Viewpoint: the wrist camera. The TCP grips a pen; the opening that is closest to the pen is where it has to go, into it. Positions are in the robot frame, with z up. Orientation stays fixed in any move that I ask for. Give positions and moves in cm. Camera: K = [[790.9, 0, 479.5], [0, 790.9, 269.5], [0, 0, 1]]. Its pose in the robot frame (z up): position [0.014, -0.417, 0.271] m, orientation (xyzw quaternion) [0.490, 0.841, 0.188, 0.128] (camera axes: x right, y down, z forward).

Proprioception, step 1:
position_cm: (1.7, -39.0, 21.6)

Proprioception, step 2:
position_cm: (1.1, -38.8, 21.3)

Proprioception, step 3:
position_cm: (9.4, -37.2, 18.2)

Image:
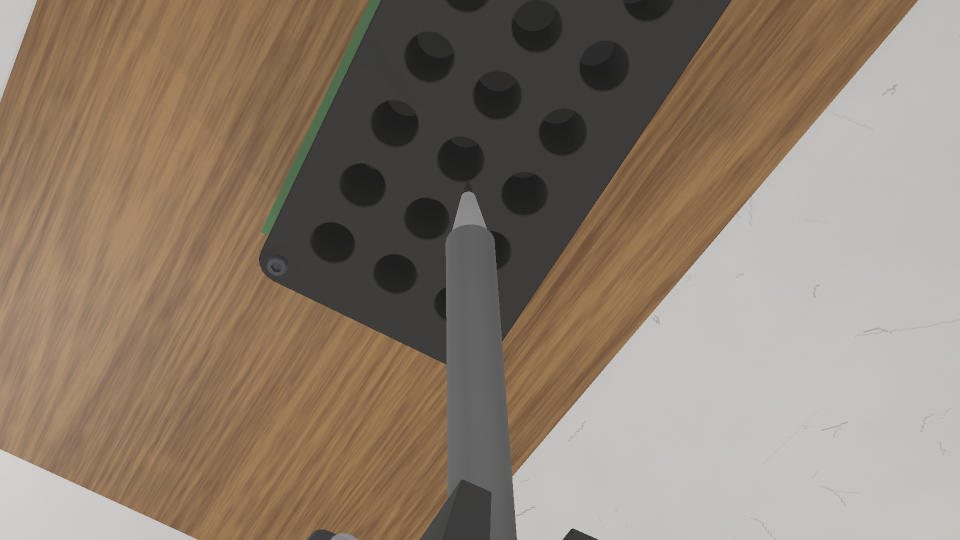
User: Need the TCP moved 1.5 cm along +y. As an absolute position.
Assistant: (9.4, -35.7, 18.2)

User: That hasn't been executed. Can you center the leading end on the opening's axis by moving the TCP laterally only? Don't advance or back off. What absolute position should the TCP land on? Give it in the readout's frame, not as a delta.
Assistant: (9.3, -37.5, 18.2)

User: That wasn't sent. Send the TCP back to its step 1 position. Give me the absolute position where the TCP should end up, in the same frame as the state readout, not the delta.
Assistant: (1.7, -39.0, 21.6)
